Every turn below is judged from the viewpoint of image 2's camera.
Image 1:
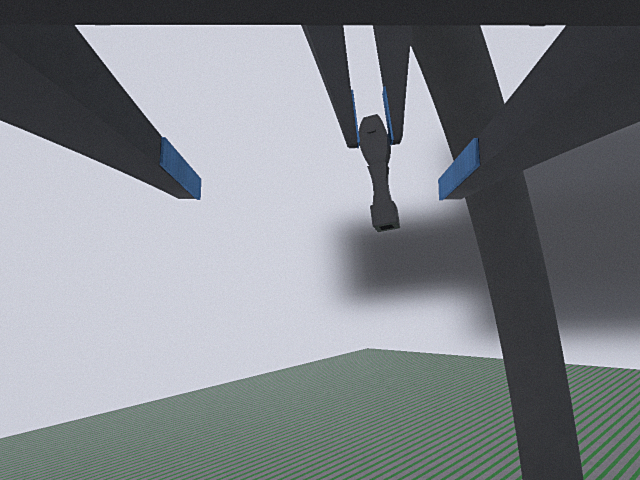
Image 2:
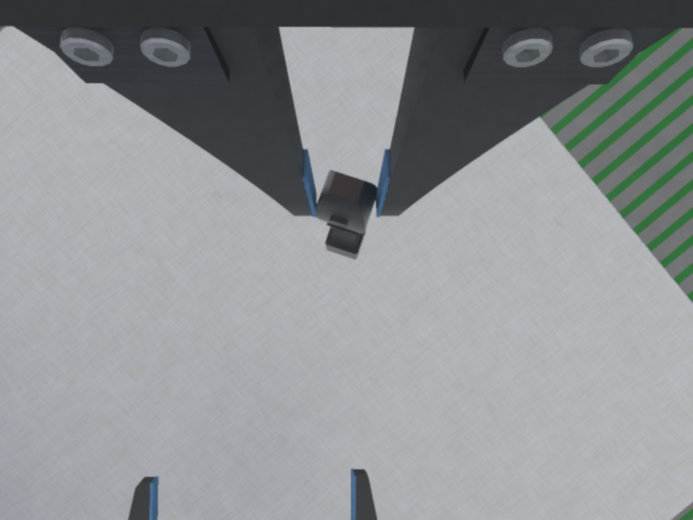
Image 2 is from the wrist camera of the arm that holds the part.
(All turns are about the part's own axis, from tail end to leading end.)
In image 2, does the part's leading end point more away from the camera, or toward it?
Away
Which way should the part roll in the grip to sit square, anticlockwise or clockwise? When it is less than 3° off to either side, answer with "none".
Anticlockwise
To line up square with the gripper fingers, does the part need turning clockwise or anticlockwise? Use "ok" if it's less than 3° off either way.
Anticlockwise
